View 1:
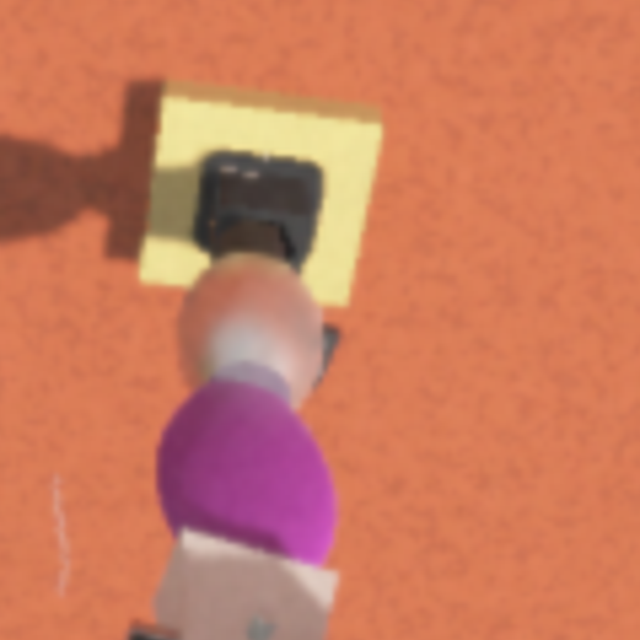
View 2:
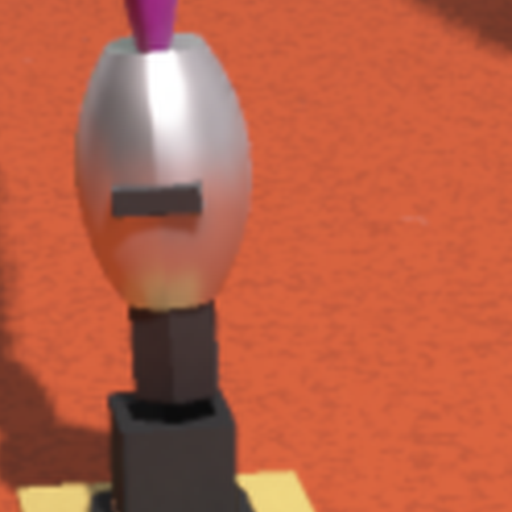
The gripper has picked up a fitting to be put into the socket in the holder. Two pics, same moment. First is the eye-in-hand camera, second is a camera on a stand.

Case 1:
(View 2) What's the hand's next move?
Tilt the fitting's rear end 2° right, pivoting on its leading end. Roll it 11° counterclockwise, as seen from its rear end. Shift the fitting 0.6 mm left and 1.3 mm closer to the camera. Then push it straight in.
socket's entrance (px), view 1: (260, 248)
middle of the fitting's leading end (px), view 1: (251, 246)
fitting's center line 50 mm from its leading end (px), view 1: (245, 525)
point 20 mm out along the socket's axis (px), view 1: (264, 339)
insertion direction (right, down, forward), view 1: [0.02, -0.52, 0.86]
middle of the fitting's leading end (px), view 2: (177, 390)
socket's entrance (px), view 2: (171, 409)
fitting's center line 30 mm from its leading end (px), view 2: (153, 36)
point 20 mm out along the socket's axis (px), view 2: (165, 175)
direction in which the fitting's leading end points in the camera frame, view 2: [0.08, 0.97, 0.24]
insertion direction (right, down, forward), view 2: [0.05, 0.96, 0.26]
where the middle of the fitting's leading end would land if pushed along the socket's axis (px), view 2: (178, 404)
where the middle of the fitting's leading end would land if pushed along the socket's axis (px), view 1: (250, 241)
